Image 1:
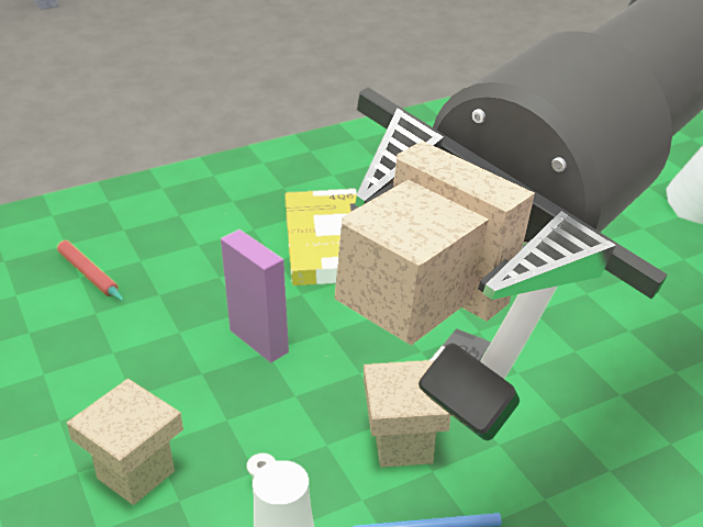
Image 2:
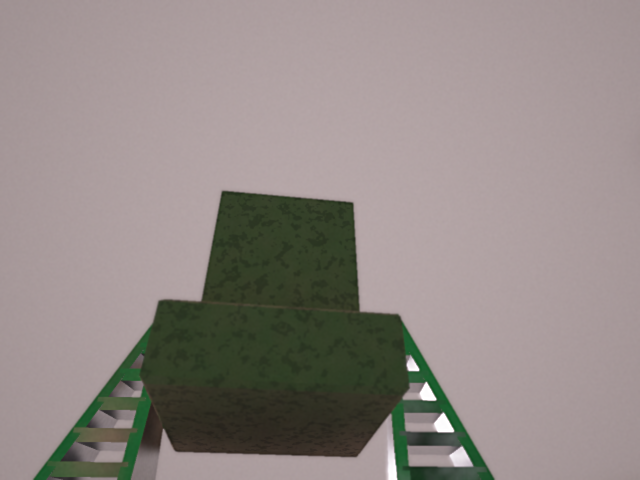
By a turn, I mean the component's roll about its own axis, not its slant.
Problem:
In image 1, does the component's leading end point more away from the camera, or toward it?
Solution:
Toward

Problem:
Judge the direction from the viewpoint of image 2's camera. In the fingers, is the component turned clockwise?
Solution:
Yes

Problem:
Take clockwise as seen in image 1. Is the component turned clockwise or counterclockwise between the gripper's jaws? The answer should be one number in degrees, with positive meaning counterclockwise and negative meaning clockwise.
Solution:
9

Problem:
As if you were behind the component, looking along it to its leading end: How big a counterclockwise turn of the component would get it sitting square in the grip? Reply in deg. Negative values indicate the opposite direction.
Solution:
9

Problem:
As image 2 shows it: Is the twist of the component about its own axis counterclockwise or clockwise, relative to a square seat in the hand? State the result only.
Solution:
Clockwise
